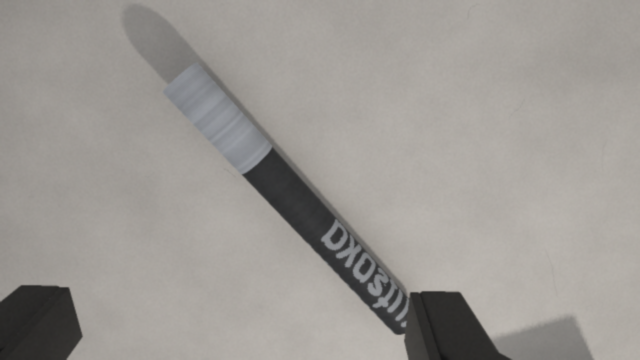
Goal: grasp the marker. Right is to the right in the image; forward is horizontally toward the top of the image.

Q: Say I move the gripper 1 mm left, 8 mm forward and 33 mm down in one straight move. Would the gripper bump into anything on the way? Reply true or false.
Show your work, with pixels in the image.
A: Path of the gripper's tip: (241, 313) to (258, 210)
Height above the table: 86 mm to 53 mm
Nothing is in the way.
Answer: false
